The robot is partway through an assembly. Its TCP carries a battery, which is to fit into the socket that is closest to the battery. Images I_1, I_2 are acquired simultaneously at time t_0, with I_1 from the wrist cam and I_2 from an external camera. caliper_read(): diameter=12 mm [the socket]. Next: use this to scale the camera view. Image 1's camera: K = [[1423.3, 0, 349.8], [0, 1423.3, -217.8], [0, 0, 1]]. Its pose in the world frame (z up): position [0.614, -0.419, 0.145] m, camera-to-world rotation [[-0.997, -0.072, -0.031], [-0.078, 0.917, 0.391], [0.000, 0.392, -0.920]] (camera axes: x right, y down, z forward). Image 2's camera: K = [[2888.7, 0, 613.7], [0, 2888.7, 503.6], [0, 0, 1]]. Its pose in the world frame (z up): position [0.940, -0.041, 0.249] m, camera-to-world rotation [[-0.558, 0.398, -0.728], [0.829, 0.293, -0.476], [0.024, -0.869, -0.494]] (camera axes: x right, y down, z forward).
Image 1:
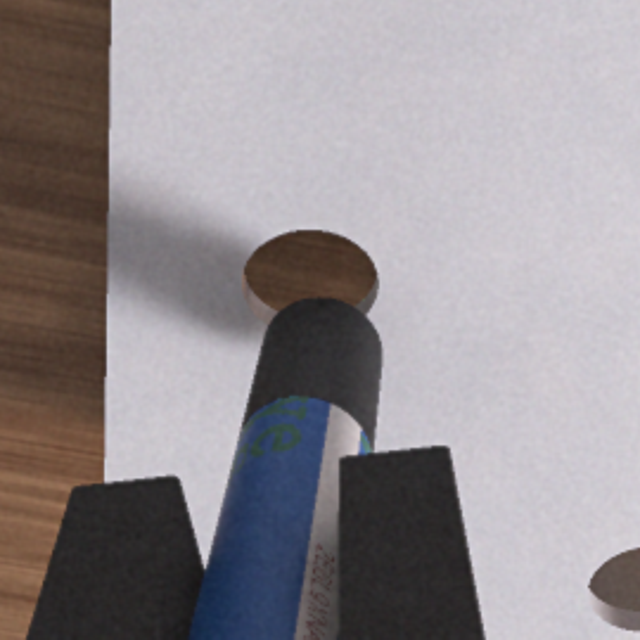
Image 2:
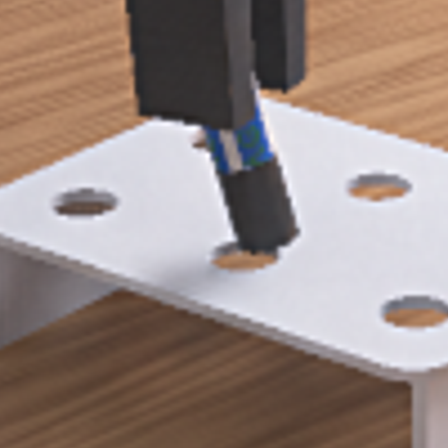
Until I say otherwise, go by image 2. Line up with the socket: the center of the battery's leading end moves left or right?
left
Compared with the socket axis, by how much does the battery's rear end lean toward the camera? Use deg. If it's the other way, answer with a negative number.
-4
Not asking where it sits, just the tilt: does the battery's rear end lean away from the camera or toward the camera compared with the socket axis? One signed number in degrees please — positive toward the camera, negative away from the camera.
-4
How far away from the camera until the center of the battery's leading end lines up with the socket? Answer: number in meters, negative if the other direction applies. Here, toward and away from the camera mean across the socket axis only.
0.0018
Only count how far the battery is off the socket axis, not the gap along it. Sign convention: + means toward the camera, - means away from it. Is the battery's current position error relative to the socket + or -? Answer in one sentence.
The error is +.
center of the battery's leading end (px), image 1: (322, 350)
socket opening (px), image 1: (310, 284)
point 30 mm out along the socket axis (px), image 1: (298, 600)
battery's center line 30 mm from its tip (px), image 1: (278, 606)
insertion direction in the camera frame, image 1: [0.00, -0.39, 0.92]
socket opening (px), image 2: (243, 255)
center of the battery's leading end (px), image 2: (269, 242)
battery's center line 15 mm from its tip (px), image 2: (244, 157)
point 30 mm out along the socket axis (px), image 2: (236, 84)
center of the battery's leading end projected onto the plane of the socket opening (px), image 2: (270, 259)
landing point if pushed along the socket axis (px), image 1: (323, 323)
